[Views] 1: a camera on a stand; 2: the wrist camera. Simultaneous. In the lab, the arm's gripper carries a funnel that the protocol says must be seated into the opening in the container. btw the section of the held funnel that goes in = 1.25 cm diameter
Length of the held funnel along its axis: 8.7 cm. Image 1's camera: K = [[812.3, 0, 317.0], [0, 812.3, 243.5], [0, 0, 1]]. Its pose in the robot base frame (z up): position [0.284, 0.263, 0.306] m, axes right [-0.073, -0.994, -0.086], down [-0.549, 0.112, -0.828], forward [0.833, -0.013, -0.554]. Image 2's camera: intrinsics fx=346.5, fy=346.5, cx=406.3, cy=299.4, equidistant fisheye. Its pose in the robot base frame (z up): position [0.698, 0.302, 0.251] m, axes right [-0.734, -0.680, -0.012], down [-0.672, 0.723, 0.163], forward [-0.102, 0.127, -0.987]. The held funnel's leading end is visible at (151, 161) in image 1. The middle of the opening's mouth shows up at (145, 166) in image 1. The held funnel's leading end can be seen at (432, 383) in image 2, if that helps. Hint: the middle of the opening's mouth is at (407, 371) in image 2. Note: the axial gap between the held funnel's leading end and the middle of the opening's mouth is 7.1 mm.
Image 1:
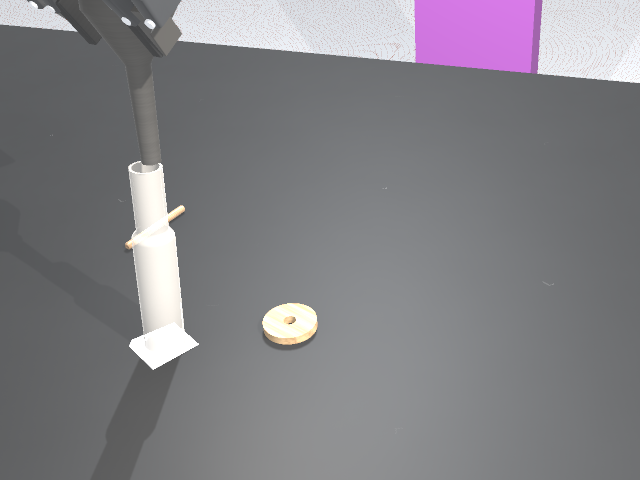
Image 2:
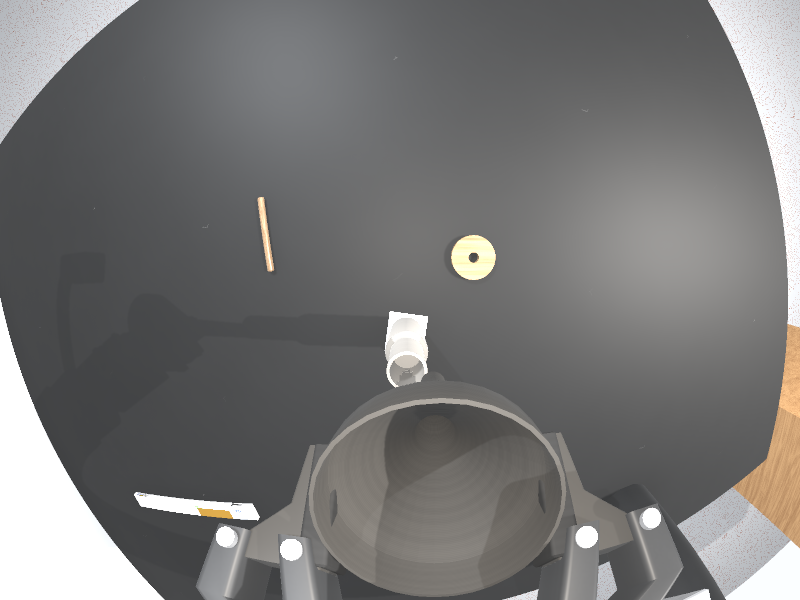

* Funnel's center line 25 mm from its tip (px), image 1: (144, 114)
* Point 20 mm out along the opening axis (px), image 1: (141, 130)
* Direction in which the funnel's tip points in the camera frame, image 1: [0.04, 0.89, 0.45]
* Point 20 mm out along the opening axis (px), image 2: (407, 385)
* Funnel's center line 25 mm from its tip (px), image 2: (433, 403)
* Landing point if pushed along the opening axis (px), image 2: (431, 378)
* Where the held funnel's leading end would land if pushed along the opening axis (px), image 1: (152, 174)

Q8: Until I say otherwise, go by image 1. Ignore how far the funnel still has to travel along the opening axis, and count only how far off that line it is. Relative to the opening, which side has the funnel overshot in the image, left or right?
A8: Right

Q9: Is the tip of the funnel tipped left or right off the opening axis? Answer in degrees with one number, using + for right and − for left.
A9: 1

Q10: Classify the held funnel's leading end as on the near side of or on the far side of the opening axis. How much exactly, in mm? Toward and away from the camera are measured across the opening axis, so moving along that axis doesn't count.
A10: 10.4 mm to the near side

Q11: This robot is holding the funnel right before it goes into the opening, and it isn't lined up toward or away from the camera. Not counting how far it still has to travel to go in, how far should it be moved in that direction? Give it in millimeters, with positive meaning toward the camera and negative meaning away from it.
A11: -10.4 mm

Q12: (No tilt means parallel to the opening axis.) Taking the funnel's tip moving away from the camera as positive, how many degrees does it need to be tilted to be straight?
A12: 3°

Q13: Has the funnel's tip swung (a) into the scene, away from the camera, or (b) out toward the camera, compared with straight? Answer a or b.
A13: b
